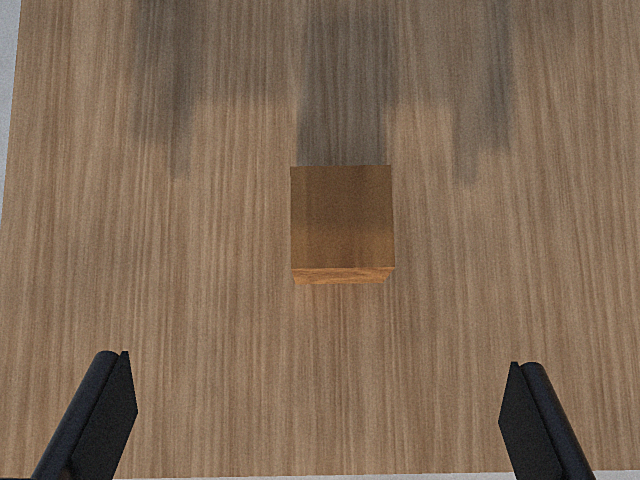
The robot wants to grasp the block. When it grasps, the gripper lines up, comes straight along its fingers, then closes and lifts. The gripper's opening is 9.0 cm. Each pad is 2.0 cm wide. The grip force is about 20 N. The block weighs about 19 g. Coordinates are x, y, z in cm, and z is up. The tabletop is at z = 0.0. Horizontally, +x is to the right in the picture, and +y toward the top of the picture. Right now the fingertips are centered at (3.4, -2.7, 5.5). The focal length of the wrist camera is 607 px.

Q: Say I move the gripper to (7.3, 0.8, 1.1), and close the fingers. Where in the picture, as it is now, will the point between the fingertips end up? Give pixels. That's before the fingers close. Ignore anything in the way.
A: (440, 271)

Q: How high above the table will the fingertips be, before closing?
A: 1.1 cm

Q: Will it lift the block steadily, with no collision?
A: No
